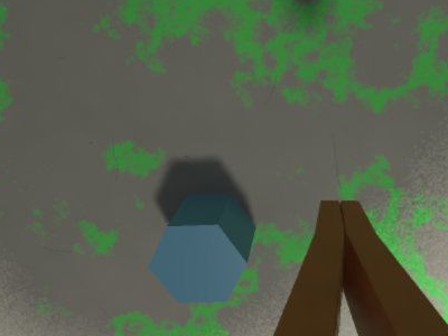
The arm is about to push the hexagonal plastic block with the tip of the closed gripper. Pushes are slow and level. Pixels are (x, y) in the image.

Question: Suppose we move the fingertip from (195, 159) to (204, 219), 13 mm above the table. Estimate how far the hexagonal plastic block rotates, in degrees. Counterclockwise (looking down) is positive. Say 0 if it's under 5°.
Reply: 0
